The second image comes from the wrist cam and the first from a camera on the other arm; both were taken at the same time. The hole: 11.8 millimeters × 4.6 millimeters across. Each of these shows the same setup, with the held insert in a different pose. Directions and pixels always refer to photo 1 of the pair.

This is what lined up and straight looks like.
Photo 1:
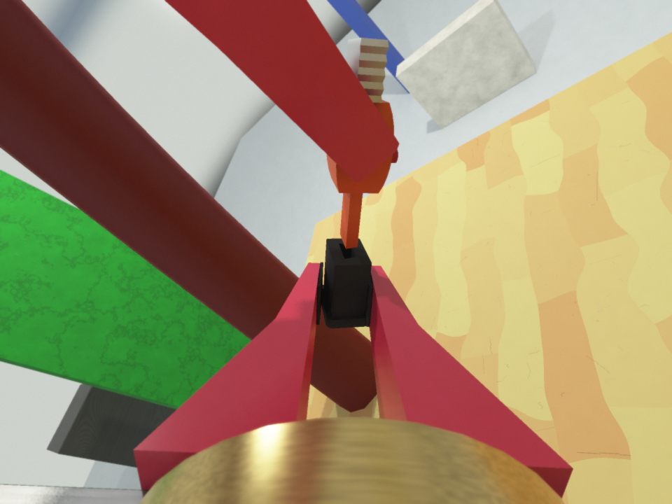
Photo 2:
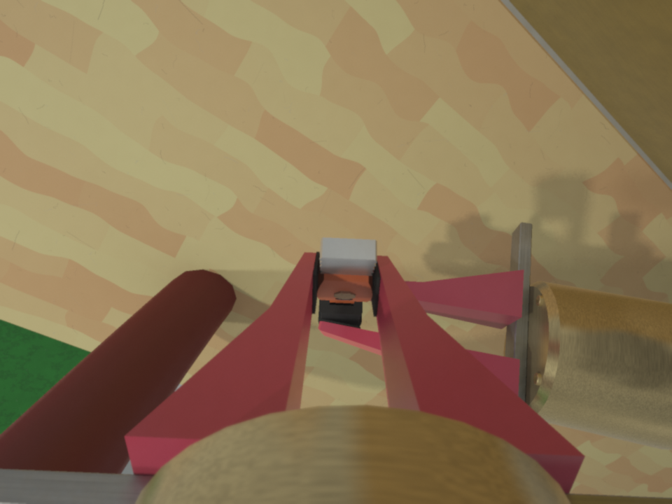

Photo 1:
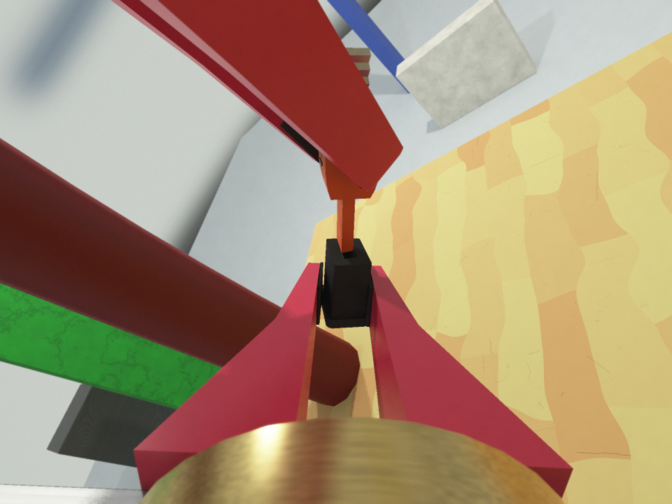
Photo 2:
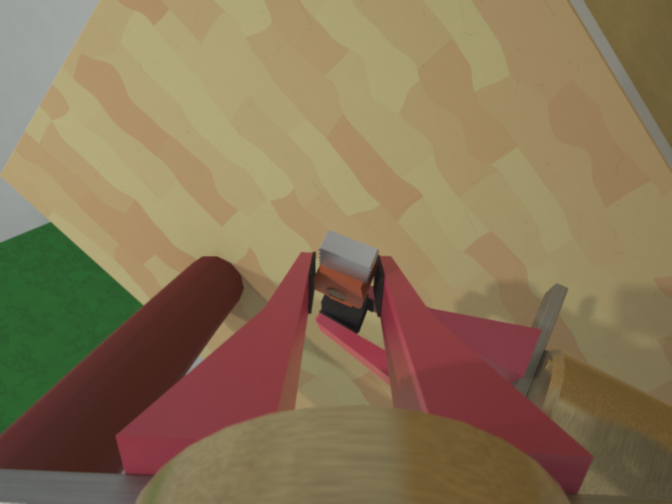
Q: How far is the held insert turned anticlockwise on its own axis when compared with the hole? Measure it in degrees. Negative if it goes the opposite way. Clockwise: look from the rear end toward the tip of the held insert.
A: -1

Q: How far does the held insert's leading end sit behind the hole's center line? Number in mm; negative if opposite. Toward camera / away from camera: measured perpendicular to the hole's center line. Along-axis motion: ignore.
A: 1.0

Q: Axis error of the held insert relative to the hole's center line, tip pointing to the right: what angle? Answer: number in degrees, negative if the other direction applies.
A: 3

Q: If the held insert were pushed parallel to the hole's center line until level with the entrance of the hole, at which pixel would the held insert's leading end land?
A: (344, 249)

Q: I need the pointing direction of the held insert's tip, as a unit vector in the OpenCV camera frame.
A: [-0.01, 0.87, 0.50]

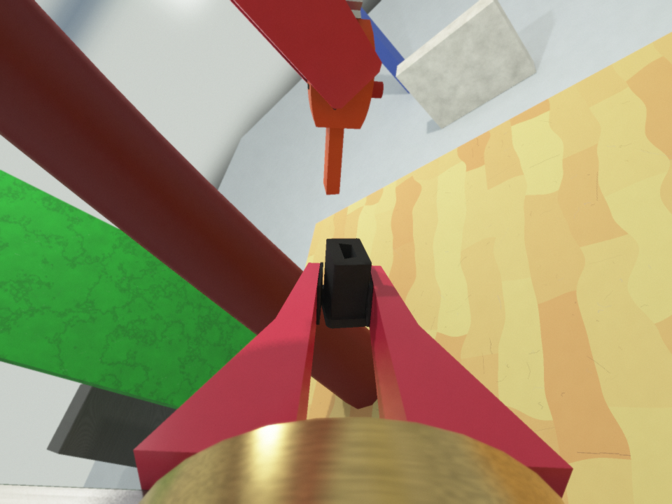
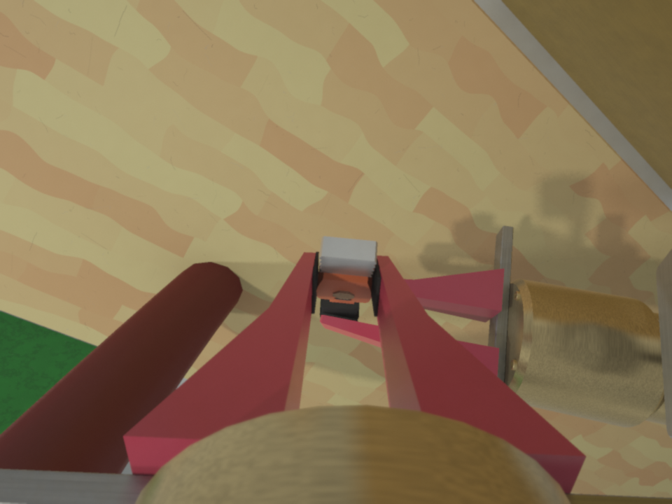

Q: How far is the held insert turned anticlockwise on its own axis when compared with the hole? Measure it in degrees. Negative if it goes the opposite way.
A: -3

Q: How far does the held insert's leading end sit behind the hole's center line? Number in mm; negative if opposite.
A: -1.5

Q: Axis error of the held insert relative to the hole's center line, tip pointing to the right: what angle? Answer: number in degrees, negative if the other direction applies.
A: 0

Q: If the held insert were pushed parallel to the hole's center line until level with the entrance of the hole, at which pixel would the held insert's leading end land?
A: (327, 251)

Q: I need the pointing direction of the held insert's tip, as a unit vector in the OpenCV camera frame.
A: [-0.06, 0.88, 0.47]

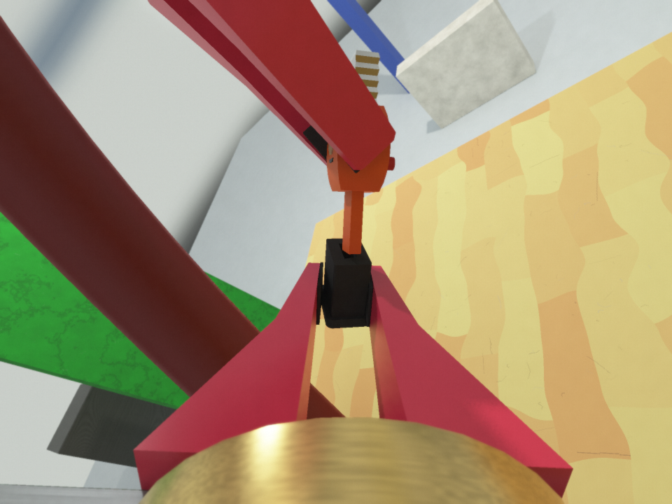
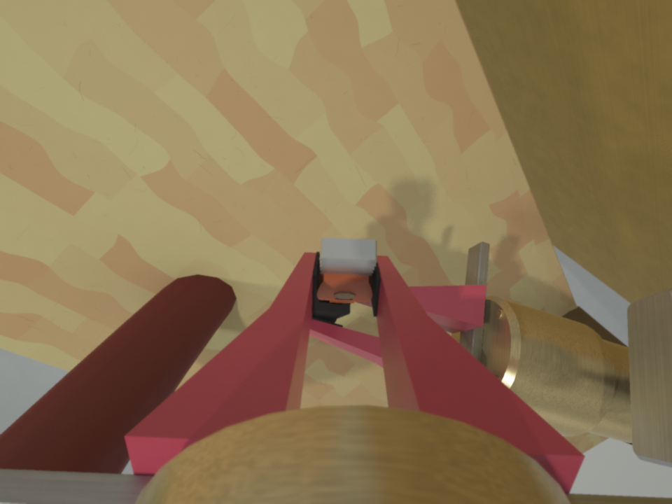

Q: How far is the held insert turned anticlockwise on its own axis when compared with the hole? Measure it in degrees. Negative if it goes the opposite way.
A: 0

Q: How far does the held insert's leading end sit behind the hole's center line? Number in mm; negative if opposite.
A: -4.6

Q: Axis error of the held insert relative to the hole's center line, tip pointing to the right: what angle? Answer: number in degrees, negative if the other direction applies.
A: 3

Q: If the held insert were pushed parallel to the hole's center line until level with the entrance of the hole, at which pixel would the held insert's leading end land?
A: (351, 257)

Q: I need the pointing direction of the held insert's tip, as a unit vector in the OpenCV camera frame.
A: [-0.04, 0.99, 0.13]
